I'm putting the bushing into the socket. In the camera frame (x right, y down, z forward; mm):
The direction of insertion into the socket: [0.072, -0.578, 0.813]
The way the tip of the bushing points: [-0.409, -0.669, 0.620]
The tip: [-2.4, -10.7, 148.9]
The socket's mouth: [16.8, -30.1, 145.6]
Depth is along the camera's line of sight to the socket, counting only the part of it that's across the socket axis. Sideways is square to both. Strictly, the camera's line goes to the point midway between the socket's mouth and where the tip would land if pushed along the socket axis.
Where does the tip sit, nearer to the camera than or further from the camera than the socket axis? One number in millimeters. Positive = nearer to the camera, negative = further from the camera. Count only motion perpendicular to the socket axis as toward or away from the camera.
-18.3

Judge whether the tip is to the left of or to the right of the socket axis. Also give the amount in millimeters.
Left, 18.0 mm

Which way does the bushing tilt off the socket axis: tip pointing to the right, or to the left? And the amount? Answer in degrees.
Left, 29°

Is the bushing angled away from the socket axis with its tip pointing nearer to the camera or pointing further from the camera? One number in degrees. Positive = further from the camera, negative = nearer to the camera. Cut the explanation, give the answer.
-11
